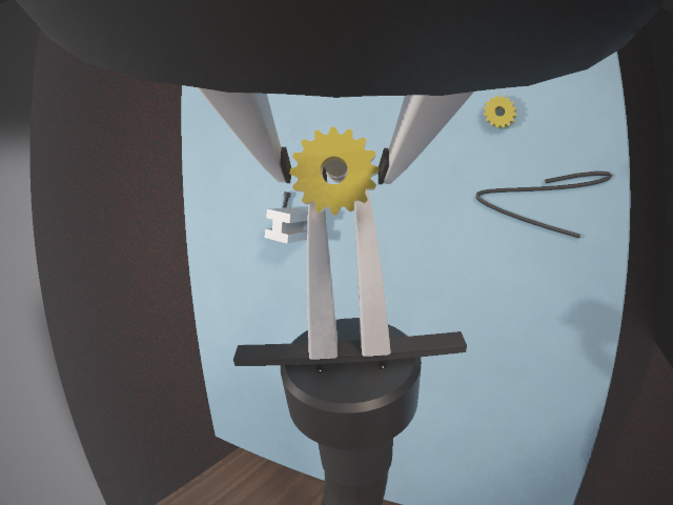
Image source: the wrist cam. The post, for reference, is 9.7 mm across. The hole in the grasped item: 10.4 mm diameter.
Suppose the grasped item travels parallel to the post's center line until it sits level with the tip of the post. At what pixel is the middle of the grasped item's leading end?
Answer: (335, 173)
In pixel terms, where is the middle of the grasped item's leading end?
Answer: (335, 172)
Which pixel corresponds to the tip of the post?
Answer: (336, 164)
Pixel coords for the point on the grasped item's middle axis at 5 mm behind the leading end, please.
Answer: (334, 171)
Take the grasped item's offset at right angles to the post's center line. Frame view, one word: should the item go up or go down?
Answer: up
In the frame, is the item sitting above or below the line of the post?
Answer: Below
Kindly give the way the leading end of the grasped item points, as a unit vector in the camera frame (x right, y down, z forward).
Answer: [0.06, -0.11, 0.99]
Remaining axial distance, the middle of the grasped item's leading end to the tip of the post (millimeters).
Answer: Hard to tell when looking along the axis: probably 0 to 15 mm. A side view would help.
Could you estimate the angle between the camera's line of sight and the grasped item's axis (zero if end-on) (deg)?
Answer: 7°
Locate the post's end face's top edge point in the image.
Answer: (336, 153)
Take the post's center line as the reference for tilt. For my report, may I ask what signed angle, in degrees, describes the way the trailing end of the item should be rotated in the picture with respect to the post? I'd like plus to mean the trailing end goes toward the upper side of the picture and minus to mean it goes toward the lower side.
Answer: -4°
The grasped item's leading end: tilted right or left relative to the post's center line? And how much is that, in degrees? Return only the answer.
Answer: right, 3°
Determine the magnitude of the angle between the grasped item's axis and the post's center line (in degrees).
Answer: 5°
